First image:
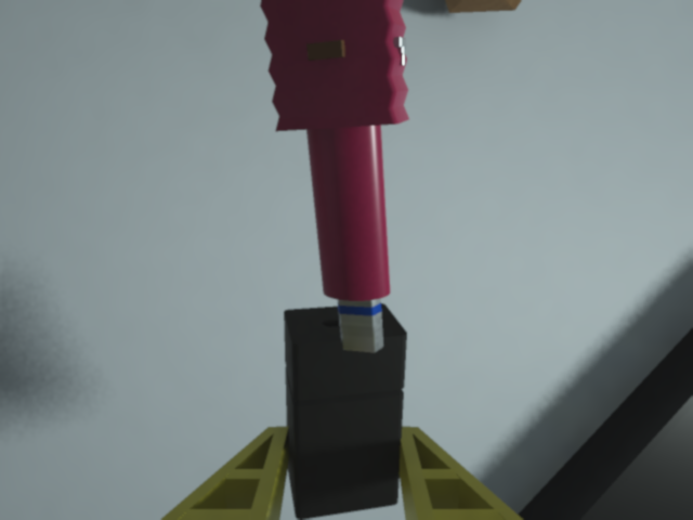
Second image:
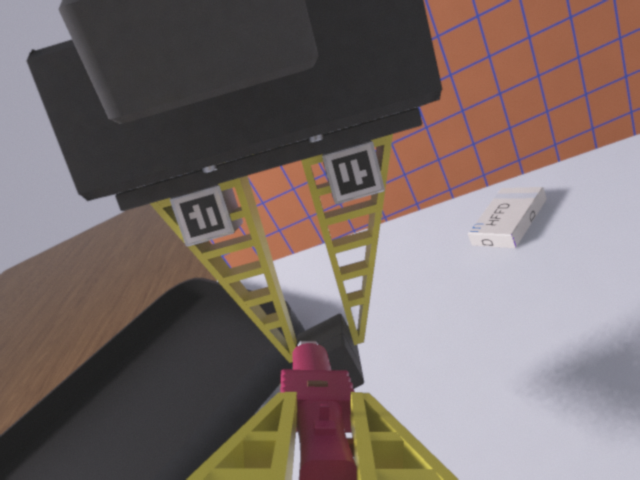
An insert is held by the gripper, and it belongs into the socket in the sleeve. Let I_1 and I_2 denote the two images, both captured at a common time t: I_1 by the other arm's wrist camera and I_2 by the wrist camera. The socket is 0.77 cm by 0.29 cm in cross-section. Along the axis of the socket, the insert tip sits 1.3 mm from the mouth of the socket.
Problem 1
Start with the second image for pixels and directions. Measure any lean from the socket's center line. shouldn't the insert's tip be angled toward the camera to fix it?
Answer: yes

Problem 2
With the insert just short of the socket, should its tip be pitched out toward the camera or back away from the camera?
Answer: Out toward the camera

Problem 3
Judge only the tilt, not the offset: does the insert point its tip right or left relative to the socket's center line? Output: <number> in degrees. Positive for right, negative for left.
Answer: -5

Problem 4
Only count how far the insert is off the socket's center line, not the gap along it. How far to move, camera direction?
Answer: 11 mm away from the camera.

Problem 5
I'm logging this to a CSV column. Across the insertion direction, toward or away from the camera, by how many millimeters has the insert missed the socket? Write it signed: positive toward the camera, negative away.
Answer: 11

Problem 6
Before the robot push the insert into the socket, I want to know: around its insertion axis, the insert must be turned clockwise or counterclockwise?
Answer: Counterclockwise

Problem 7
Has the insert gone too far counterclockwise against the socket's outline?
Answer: No

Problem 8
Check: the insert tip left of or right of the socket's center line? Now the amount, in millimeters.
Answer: Left, 7 mm

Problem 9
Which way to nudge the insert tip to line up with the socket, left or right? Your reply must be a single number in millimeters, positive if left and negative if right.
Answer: -7
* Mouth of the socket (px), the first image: (342, 321)
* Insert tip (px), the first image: (360, 348)
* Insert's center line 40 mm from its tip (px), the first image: (338, 71)
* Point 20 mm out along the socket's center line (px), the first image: (344, 211)
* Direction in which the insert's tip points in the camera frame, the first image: [0.08, 0.94, 0.33]
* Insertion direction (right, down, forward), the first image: [-0.01, 0.95, 0.30]
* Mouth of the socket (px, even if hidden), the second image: (327, 377)
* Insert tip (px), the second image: (308, 344)
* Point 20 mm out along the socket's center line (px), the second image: (328, 407)
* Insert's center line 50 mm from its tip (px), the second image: (319, 416)
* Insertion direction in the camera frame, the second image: [0.01, -0.15, 0.99]
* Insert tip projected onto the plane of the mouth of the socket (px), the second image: (308, 342)
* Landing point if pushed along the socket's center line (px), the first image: (360, 355)

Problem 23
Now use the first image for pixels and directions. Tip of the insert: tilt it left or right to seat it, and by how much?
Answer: Left by 5°

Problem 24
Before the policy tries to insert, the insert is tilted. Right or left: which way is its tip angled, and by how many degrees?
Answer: Right, 5 degrees
